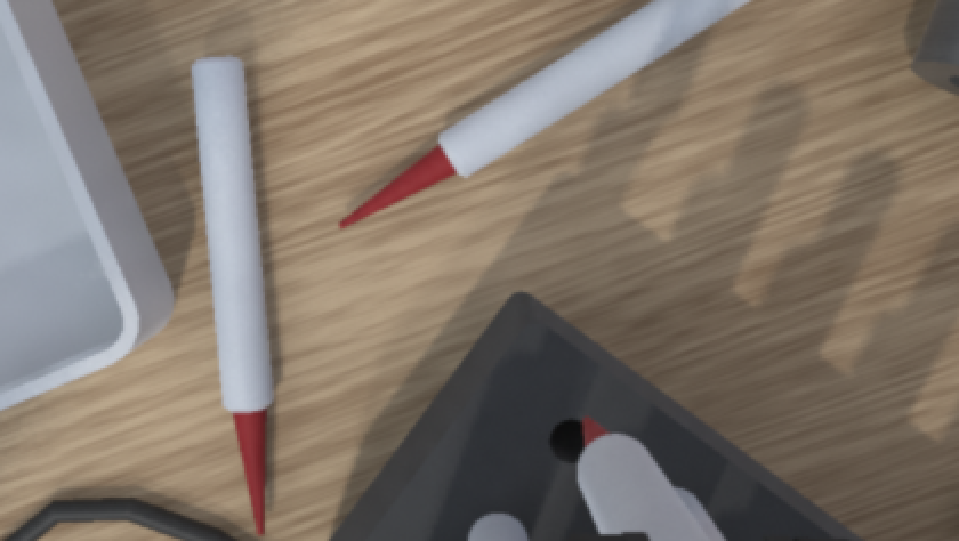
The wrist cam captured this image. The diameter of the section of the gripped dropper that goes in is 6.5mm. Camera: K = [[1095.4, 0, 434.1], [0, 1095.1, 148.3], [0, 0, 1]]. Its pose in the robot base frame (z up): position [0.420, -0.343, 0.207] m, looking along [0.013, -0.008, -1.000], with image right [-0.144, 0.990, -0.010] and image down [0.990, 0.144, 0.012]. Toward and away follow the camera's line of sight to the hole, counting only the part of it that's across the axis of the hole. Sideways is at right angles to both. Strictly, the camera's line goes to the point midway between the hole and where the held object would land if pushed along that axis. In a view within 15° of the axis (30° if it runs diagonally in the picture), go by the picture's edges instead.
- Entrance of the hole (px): [571, 441]
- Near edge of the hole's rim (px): [562, 421]
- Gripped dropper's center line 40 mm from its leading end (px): [639, 514]
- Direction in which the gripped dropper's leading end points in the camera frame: [0.00, 0.00, 1.00]
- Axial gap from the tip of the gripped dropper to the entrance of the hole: 13.8 mm
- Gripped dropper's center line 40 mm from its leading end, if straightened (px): [634, 517]
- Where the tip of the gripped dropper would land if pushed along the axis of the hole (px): [575, 398]

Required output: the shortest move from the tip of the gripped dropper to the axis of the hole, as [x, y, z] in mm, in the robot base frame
[6.8, 0.3, 0.0]

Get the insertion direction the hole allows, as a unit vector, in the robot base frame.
[0.00, 0.00, -1.00]

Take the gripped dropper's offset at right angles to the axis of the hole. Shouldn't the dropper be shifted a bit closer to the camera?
No

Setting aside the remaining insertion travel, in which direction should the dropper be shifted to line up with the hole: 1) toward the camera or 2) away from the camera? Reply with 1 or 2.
2

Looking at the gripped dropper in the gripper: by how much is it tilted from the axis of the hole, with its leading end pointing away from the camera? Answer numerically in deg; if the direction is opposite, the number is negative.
0

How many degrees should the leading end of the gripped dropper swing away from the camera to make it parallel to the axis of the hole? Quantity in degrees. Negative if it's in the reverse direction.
0

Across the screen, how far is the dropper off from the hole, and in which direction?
3.4 mm to the right
